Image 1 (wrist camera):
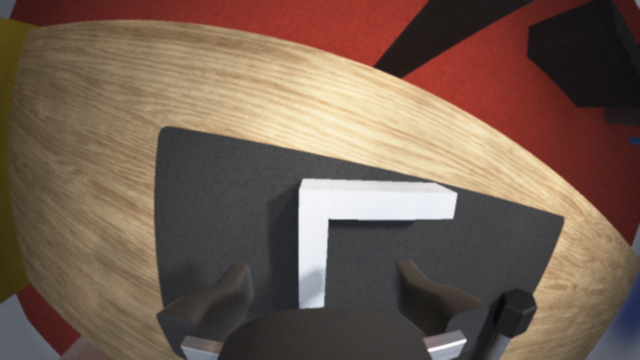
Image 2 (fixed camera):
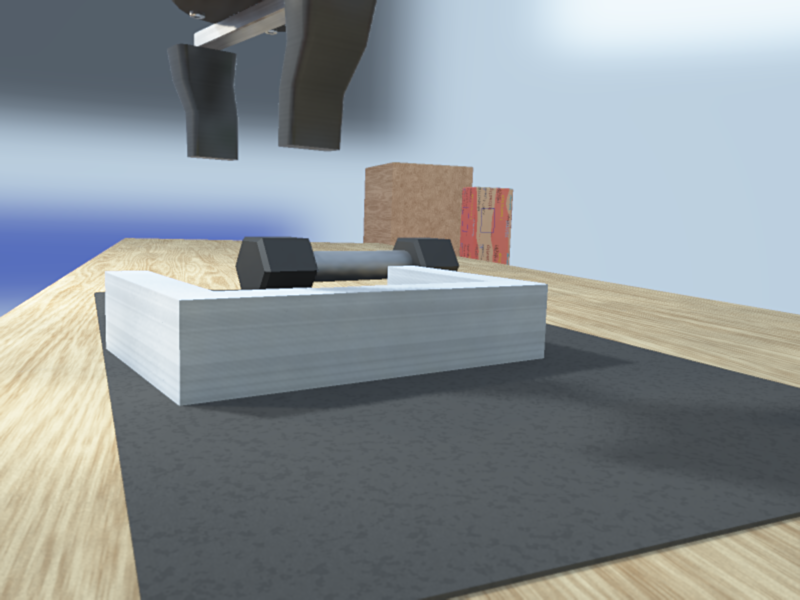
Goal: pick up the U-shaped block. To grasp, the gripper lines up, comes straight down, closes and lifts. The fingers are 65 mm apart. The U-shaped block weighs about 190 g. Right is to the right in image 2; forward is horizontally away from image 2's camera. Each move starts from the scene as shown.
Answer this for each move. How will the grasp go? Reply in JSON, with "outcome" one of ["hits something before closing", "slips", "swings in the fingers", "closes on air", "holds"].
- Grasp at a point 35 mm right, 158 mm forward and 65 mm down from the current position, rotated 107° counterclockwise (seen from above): {"outcome": "closes on air"}
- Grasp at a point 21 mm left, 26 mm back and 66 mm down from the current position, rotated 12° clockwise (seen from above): {"outcome": "hits something before closing"}
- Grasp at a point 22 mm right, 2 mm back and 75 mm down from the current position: {"outcome": "holds"}
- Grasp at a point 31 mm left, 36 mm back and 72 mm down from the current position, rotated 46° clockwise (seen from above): {"outcome": "hits something before closing"}
